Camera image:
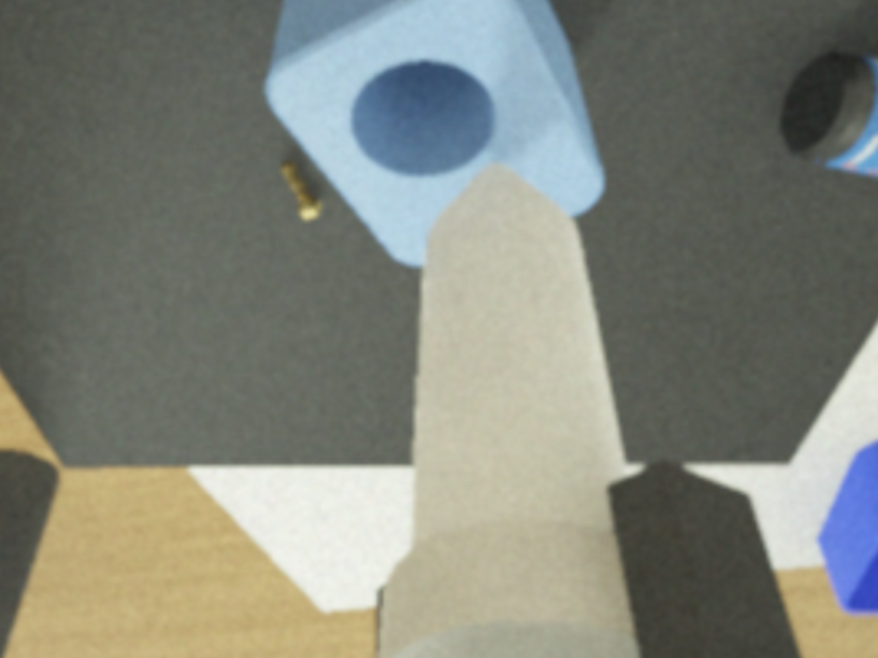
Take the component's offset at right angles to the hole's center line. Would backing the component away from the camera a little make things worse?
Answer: Yes
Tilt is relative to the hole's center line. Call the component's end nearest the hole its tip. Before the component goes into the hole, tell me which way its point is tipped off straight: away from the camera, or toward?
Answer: Away
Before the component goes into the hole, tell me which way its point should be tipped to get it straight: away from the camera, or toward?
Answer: Toward
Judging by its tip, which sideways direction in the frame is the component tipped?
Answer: Right
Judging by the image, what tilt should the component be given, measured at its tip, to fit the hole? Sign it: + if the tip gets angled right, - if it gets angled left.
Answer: -2°
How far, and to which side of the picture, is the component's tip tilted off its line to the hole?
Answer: 2° to the right
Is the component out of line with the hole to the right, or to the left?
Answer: right
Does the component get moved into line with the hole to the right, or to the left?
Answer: left
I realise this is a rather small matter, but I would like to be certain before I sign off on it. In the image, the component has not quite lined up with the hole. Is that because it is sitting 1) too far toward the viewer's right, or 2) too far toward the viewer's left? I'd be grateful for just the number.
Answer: 1
